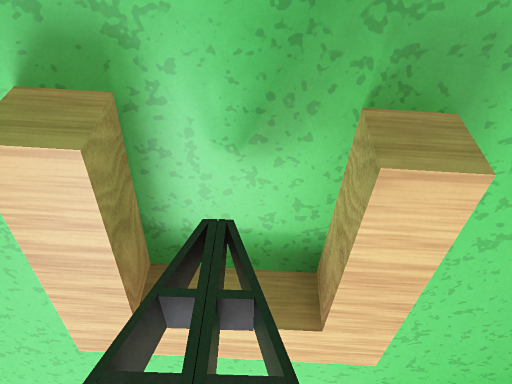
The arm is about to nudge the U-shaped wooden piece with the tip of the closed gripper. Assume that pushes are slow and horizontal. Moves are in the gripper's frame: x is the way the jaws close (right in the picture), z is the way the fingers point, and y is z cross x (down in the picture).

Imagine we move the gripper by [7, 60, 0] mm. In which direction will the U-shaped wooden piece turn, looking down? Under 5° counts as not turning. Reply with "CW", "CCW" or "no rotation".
no rotation

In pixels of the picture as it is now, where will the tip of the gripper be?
[248, 341]

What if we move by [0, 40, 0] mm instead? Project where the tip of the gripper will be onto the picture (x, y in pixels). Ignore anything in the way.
[225, 311]

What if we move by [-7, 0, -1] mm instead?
[188, 232]
